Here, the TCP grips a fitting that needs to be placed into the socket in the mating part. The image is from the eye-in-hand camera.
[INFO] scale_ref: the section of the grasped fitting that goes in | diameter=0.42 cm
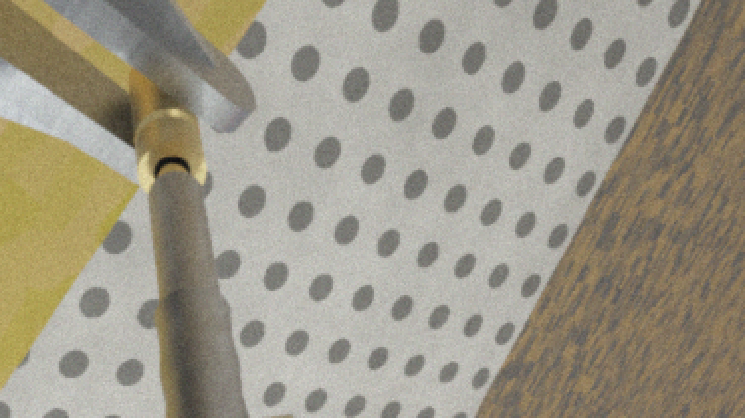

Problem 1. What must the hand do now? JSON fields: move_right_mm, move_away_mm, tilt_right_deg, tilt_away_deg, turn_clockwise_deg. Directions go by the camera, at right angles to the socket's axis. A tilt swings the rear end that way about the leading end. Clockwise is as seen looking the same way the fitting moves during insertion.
{"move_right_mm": 0.0, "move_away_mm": -0.1, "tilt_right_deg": 0, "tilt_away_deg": 0, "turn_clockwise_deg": 0}
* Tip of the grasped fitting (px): (172, 173)
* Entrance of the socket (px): (172, 172)
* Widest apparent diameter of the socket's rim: 35 px
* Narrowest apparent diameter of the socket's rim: 30 px
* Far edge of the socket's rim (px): (174, 187)
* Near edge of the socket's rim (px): (169, 157)
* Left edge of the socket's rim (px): (155, 175)
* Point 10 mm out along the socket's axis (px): (178, 220)
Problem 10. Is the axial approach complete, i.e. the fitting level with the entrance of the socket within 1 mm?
Yes
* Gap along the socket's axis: 0.2 mm
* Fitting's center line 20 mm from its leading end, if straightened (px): (186, 274)
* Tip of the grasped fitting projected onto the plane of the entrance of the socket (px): (172, 173)
